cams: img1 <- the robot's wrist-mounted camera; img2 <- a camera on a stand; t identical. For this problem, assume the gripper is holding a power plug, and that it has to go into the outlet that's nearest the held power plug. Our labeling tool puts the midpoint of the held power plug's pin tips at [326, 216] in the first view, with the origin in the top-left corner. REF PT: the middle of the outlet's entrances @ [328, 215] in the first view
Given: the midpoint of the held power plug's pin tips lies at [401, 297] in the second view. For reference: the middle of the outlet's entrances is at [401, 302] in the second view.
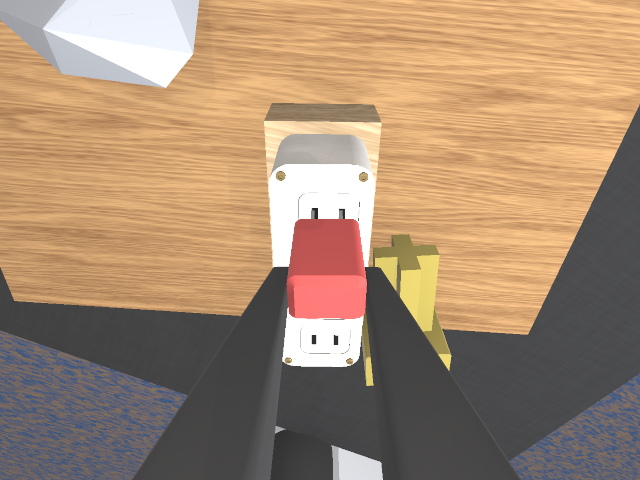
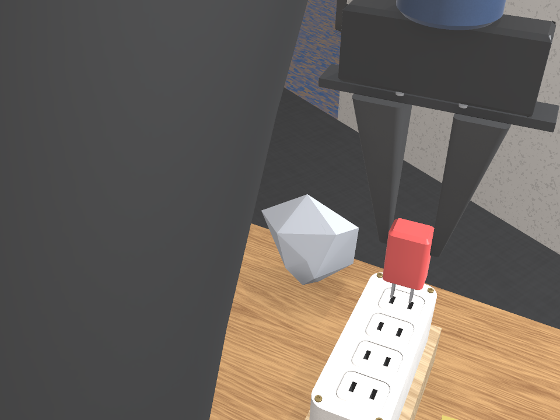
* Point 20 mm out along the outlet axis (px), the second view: [405, 280]
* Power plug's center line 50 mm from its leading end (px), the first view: [326, 285]
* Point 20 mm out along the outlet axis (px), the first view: [328, 237]
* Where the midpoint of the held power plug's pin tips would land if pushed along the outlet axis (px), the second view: [400, 301]
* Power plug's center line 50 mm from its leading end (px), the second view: [410, 240]

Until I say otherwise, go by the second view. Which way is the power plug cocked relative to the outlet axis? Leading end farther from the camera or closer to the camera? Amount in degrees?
0 deg

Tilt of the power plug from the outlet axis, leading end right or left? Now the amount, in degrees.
0 deg

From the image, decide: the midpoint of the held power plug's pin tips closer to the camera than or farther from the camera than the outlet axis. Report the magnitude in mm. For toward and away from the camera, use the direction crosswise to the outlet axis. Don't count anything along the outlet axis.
Farther, 1.4 mm

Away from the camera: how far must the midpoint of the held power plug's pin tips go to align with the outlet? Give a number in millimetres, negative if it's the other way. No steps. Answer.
-1.4
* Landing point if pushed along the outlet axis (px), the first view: [326, 212]
